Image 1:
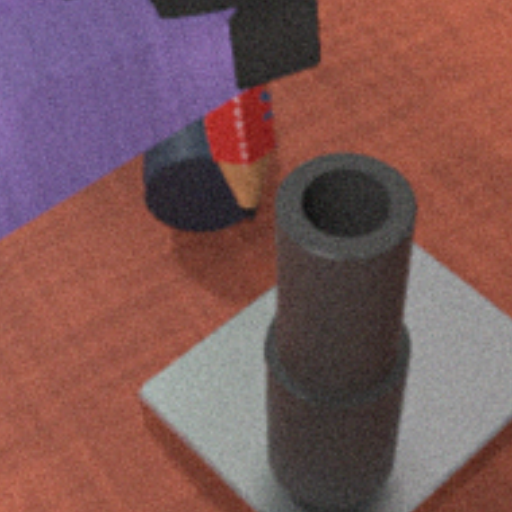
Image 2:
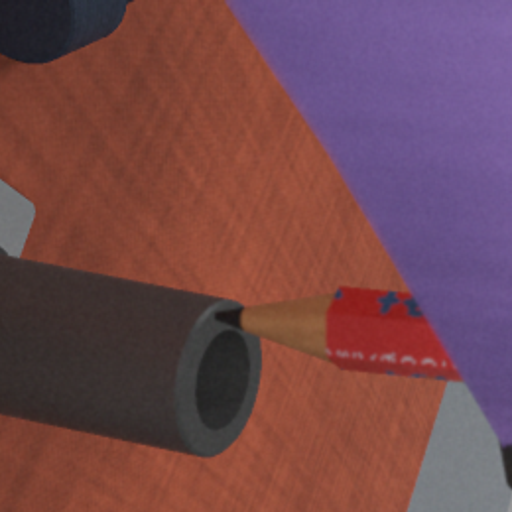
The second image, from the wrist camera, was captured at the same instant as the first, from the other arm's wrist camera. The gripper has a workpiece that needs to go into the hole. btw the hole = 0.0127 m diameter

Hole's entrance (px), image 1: (346, 202)
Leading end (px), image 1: (251, 218)
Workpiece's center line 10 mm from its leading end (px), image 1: (244, 164)
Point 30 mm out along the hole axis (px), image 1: (355, 42)
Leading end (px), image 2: (216, 316)
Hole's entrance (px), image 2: (223, 380)
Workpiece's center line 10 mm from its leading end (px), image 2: (305, 325)
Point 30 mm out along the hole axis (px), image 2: (456, 427)
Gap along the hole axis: 5 mm
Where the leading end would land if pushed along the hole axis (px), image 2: (176, 308)
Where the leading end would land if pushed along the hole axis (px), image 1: (252, 240)
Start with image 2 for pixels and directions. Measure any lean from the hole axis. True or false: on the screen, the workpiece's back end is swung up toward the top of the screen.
True
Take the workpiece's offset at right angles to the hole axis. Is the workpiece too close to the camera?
Yes.
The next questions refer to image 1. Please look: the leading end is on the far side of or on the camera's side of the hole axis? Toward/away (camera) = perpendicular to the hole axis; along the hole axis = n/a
Camera's side
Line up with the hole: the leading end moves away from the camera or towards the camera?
Away
